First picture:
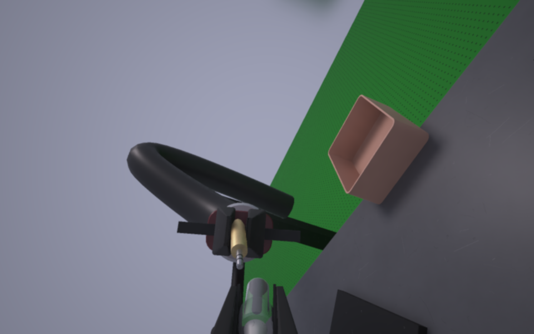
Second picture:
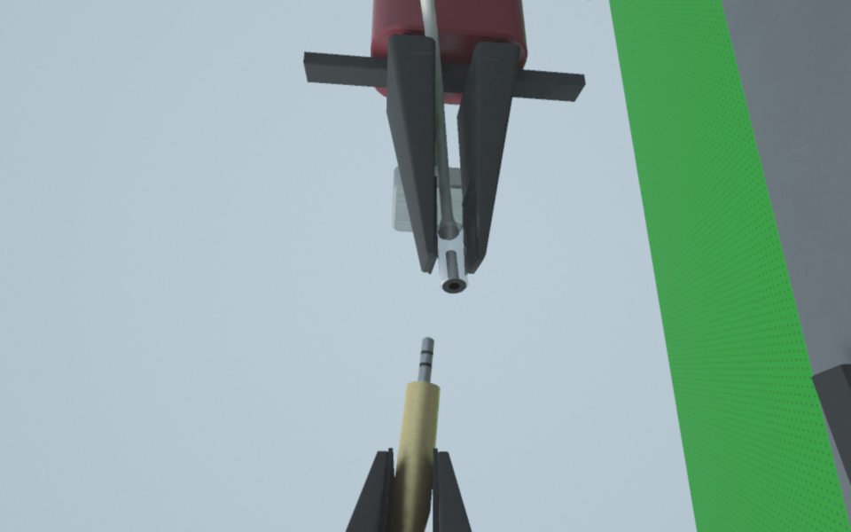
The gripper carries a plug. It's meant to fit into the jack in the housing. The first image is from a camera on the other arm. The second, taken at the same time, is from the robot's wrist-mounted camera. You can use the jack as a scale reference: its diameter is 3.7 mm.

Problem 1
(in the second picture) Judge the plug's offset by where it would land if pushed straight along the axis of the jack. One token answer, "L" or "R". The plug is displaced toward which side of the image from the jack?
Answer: L
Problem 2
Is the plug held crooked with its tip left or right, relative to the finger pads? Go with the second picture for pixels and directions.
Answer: right
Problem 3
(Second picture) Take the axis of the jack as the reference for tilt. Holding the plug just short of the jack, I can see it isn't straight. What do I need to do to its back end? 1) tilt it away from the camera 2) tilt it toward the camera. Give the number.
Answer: 2
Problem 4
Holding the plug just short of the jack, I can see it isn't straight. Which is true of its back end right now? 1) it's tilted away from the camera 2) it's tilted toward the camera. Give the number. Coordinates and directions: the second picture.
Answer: 1
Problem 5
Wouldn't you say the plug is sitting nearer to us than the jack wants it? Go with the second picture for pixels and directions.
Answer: Yes
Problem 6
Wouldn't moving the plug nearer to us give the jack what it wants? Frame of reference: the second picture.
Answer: No
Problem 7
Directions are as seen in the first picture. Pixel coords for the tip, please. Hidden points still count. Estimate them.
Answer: [240, 266]
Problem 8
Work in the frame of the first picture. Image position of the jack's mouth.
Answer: [258, 287]
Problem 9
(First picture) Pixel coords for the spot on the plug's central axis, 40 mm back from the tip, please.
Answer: [238, 229]
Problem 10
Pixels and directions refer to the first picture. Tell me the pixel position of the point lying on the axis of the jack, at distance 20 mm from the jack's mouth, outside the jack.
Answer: [259, 263]
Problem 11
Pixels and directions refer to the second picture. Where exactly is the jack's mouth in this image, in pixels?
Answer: [454, 286]
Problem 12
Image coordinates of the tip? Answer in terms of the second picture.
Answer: [428, 338]
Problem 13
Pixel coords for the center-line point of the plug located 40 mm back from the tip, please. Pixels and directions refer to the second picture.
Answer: [411, 498]
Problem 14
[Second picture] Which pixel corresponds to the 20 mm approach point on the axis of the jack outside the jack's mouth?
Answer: [460, 340]
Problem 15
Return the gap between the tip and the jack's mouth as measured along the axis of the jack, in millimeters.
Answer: 20.6 mm
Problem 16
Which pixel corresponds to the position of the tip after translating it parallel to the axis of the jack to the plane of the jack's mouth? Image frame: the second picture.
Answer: [425, 281]
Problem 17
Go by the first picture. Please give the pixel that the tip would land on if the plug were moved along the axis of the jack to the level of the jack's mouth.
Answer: [235, 291]
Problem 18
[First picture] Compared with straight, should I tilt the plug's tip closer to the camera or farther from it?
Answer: Closer to the camera.
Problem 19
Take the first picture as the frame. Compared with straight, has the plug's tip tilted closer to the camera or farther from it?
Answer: Farther from the camera.
